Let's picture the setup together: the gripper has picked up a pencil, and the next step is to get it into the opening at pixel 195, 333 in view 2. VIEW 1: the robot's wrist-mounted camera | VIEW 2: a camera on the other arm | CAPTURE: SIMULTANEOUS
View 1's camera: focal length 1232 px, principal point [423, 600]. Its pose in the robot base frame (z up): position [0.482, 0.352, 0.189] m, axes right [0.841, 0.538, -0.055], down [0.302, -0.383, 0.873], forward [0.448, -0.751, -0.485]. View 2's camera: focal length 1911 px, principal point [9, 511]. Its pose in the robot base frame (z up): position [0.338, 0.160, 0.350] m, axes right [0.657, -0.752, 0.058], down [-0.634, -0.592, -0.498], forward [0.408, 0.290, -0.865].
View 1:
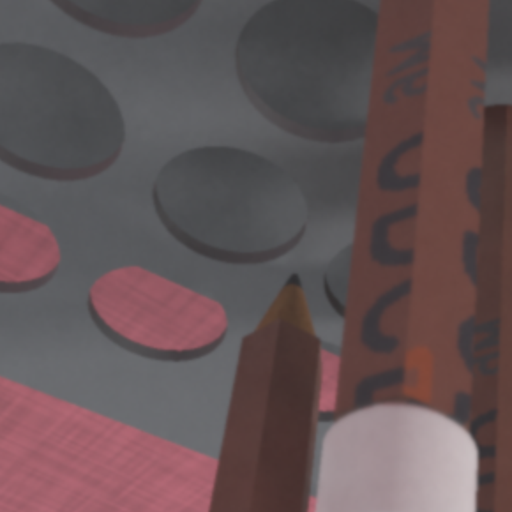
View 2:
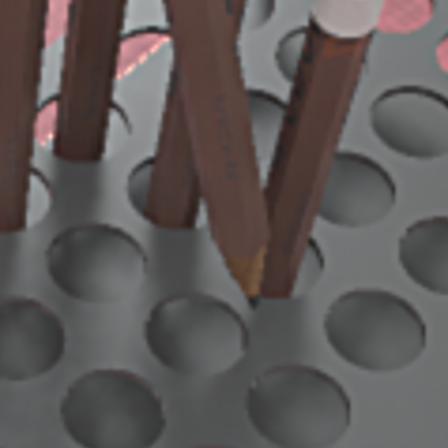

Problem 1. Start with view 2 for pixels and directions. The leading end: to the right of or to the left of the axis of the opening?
right
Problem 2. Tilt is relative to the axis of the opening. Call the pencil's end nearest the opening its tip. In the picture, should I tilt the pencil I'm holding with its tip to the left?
Yes
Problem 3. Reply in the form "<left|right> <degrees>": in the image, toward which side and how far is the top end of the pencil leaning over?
left 17
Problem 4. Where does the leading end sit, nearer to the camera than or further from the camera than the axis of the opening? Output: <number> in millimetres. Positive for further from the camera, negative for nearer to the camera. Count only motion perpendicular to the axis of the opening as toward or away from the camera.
+8
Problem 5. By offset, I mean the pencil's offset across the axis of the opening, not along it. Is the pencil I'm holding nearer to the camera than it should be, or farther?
It's farther than it should be.
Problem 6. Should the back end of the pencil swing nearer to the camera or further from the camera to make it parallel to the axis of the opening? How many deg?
nearer, 1 degree
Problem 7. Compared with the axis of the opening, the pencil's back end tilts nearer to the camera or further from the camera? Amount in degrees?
further, 1 degree
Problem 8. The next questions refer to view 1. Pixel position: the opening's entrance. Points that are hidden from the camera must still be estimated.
[230, 208]
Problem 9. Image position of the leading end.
[294, 276]
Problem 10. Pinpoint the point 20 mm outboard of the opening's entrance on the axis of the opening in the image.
[206, 342]
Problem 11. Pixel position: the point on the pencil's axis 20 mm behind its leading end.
[281, 369]
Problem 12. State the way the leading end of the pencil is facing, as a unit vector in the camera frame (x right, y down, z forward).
[0.00, -0.70, 0.72]
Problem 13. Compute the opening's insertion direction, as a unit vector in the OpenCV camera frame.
[0.05, -0.87, 0.48]
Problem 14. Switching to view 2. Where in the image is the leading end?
[254, 307]
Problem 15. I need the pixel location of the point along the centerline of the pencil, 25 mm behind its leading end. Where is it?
[235, 208]
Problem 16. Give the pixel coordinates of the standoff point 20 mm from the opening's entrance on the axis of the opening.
[213, 263]
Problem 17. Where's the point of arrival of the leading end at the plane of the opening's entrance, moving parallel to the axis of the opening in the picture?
[252, 311]
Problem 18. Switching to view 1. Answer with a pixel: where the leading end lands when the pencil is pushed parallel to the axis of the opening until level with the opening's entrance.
[295, 269]
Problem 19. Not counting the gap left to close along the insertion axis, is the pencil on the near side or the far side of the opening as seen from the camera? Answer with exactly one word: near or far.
far
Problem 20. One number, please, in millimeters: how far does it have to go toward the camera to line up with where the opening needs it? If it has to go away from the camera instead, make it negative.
+8 mm
